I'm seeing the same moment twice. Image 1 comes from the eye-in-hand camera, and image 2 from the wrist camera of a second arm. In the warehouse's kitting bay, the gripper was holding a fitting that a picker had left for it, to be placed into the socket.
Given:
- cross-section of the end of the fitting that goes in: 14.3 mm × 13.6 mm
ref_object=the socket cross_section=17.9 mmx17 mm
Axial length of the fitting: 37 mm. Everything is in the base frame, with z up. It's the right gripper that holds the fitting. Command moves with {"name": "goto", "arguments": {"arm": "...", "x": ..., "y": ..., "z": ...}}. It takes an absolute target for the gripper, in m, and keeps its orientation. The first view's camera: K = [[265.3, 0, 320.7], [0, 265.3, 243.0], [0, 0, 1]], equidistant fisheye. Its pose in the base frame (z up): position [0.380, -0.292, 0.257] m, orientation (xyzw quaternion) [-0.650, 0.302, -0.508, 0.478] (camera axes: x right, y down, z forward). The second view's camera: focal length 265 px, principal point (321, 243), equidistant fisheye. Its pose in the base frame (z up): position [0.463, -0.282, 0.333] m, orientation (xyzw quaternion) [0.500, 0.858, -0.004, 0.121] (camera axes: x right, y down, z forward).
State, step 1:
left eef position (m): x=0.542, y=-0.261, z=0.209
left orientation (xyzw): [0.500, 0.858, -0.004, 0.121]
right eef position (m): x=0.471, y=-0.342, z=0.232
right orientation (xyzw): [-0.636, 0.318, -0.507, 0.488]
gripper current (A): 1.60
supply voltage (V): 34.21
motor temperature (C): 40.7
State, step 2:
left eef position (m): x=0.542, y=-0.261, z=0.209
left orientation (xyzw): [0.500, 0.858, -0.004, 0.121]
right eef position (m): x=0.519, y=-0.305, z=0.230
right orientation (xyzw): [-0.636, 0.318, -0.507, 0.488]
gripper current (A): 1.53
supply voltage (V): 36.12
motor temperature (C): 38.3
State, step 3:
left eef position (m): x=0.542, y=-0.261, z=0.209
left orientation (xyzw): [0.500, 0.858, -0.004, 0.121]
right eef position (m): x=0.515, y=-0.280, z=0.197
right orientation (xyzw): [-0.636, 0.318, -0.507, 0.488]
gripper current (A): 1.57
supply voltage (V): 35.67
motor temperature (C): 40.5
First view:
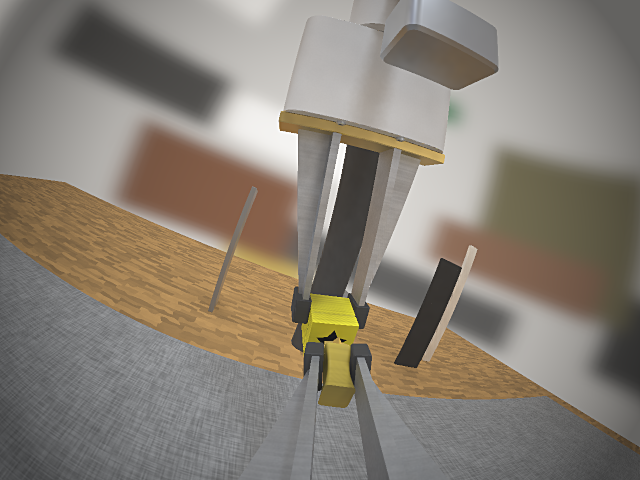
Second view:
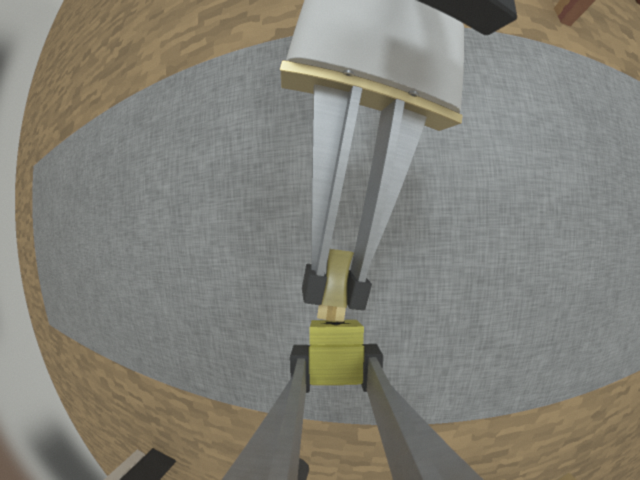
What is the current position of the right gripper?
x=0.515, y=-0.280, z=0.197
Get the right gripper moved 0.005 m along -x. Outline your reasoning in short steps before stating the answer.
Now at x=0.515, y=-0.280, z=0.197
Move by x=-0.005, y=0.000, z=0.000
x: 0.515 - 0.005 = 0.510
y: -0.280 + 0.000 = -0.280
z: 0.197 + 0.000 = 0.197
Answer: {"name": "goto", "arguments": {"arm": "right", "x": 0.510, "y": -0.280, "z": 0.197}}
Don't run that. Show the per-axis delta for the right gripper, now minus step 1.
x=0.044, y=0.062, z=-0.035
